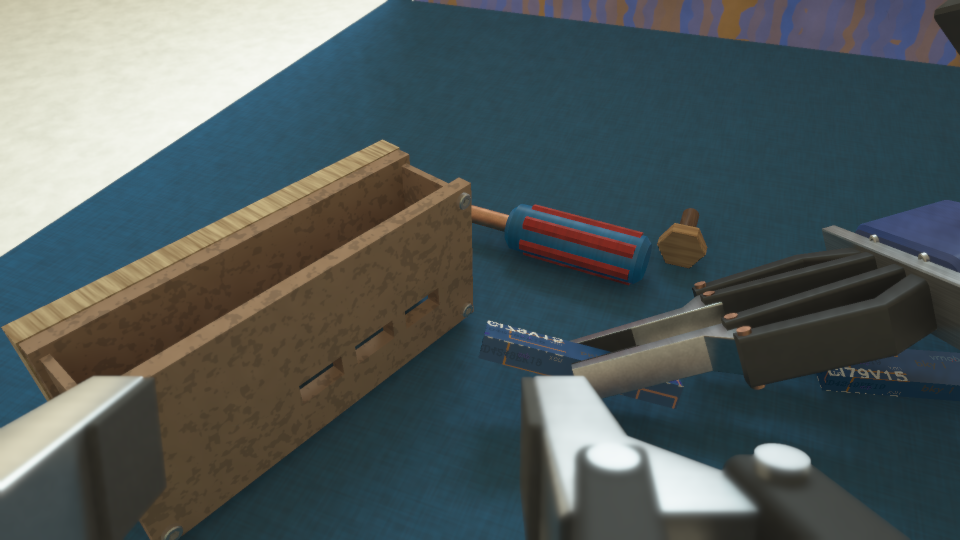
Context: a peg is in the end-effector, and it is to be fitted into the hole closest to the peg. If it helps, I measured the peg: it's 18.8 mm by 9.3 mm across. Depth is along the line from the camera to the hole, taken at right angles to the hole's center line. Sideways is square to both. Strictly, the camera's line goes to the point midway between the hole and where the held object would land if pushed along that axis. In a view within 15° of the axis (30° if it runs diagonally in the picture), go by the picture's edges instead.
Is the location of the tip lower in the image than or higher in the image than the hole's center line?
higher
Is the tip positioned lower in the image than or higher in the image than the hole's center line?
higher
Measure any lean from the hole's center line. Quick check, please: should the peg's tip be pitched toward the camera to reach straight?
No
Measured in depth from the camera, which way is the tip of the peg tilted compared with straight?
Toward the camera
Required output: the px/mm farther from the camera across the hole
1.3
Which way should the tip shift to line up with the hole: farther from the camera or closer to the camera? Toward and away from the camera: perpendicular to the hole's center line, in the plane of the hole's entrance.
farther
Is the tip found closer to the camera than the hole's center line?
yes
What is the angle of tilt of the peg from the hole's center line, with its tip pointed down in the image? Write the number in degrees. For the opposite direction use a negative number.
+17.3
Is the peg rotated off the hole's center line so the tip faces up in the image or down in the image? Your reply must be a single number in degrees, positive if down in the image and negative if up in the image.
+17.3
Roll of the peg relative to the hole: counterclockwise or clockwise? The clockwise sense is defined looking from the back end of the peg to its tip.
clockwise
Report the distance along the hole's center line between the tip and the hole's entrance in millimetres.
33.1 mm
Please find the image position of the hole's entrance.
(422, 308)
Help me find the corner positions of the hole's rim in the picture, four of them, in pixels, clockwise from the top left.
(404, 311), (438, 287), (439, 305), (406, 329)
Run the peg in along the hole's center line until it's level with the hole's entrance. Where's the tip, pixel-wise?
(422, 301)
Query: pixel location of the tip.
(483, 338)
